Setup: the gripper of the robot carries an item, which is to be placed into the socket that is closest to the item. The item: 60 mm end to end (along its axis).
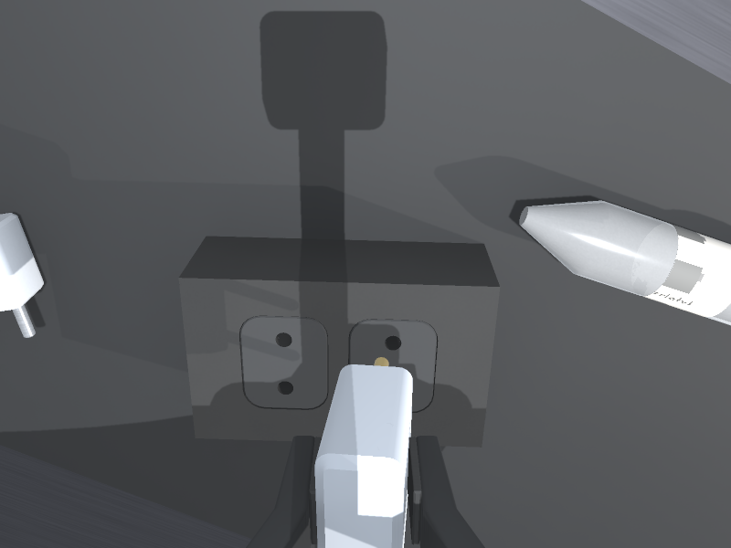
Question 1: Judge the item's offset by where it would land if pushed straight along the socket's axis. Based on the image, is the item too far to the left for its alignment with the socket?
Yes

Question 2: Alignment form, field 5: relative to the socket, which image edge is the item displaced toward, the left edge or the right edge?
Left edge

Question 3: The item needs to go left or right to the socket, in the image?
Right

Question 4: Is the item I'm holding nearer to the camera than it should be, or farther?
It's nearer than it should be.

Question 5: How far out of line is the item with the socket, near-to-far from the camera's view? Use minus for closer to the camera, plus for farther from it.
-3 mm

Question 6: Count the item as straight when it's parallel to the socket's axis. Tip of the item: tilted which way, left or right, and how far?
5.1° to the right

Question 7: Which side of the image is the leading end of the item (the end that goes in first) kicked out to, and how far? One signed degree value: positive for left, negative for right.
-5.1°

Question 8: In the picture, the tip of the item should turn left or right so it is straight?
left
